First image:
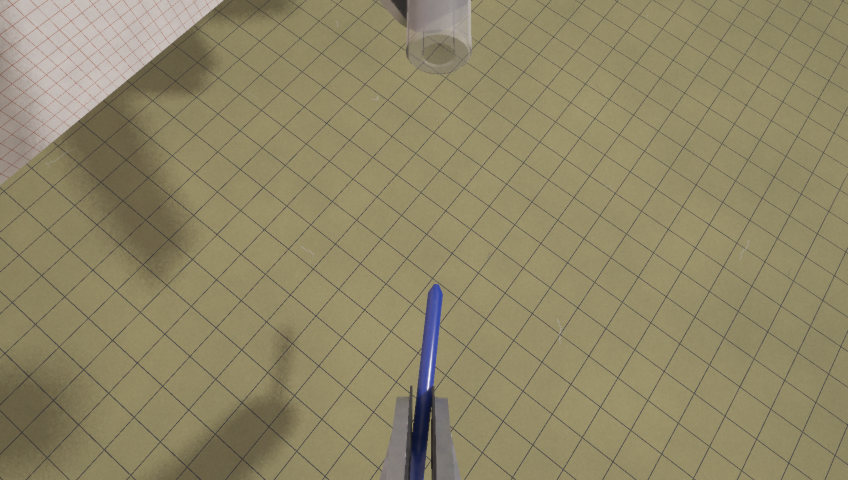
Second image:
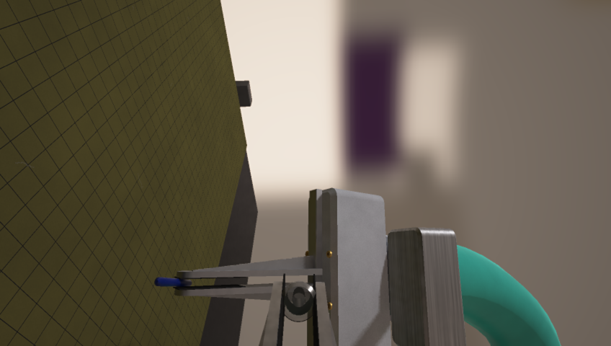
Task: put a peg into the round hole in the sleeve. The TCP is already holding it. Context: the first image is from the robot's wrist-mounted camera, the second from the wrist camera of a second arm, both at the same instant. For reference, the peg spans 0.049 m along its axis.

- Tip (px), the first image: (436, 284)
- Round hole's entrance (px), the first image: (438, 55)
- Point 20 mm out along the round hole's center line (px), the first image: (437, 190)
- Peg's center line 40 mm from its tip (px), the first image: (419, 442)
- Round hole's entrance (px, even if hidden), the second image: (298, 292)
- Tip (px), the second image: (156, 281)
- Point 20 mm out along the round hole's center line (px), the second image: (299, 287)
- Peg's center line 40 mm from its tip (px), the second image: (183, 282)
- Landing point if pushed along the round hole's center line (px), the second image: (132, 285)
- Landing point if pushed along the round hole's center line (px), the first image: (437, 209)
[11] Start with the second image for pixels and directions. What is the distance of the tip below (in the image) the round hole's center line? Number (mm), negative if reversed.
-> -2.7
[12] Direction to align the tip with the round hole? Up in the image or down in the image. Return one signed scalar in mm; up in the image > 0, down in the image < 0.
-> -2.7
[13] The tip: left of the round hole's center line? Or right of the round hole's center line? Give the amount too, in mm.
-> Left, 65.6 mm
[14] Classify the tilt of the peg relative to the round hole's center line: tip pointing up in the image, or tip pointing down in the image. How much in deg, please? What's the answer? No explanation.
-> Up, 5°
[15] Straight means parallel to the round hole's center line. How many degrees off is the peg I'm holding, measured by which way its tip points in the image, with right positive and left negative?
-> 2°
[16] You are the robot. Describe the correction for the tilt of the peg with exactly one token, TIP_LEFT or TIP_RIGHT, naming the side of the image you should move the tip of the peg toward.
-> TIP_LEFT
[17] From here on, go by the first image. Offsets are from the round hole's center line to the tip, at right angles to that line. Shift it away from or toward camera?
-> Toward
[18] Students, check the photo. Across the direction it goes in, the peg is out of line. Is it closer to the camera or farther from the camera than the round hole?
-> Farther
